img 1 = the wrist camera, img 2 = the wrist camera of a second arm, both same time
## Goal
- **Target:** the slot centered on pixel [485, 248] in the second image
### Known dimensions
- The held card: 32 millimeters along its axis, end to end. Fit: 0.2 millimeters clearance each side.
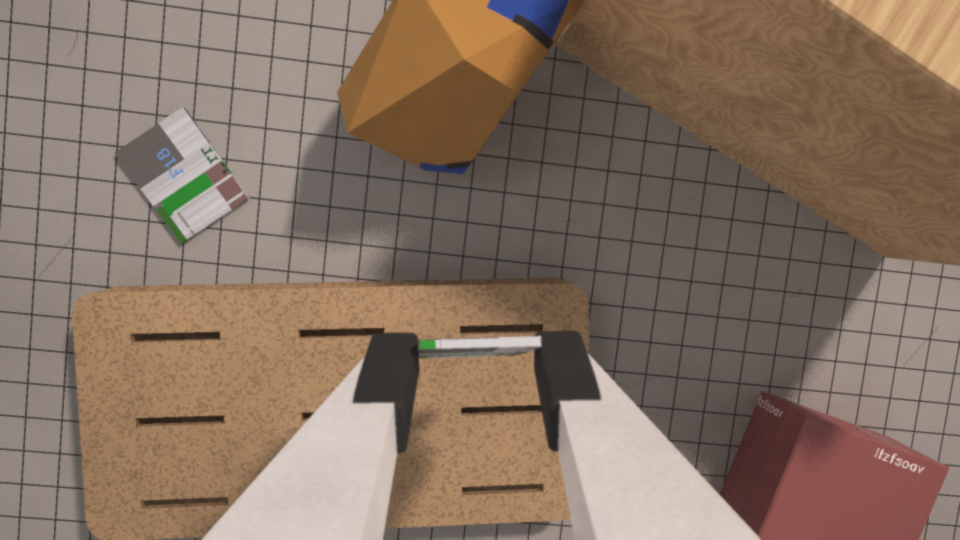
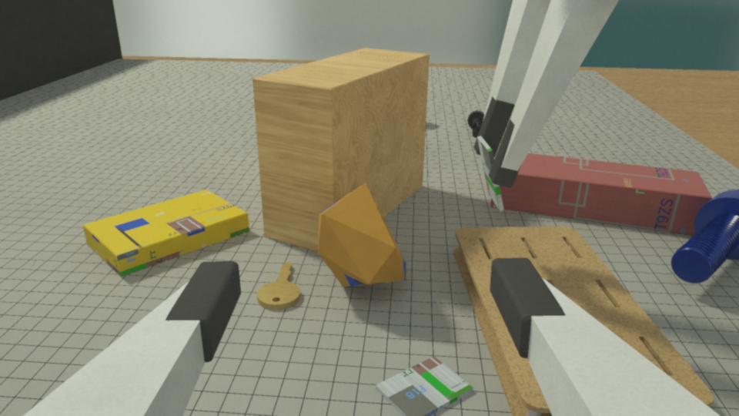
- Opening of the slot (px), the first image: x=501, y=329
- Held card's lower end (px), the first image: x=468, y=352
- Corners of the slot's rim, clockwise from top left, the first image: x=459, y=325, x=543, y=323, x=543, y=332, x=460, y=334
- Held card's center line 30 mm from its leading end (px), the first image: x=479, y=343
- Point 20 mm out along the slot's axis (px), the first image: x=510, y=342
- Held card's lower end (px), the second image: x=495, y=201
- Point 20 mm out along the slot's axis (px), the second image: x=489, y=215
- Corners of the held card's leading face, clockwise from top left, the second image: x=488, y=193, x=492, y=192, x=503, y=210, x=499, y=211
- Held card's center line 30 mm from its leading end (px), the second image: x=485, y=147
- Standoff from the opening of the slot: 33.3 mm
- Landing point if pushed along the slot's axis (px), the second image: x=489, y=258
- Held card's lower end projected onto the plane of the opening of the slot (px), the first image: x=461, y=328

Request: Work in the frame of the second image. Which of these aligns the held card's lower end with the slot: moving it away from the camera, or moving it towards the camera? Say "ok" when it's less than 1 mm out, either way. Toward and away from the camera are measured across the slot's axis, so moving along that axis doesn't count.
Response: Away

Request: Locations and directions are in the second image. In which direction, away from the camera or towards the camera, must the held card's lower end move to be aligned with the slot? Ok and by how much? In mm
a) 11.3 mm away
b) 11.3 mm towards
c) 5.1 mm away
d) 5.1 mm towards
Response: a

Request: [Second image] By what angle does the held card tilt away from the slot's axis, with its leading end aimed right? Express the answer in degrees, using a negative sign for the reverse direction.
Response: +15

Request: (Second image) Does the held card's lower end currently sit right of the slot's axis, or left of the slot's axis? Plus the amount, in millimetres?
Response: Right, 2.7 mm

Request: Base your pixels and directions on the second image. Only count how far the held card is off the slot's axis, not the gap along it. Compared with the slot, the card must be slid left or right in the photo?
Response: Left

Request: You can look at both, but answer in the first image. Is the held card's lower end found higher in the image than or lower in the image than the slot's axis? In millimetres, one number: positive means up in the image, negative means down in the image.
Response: +0.5
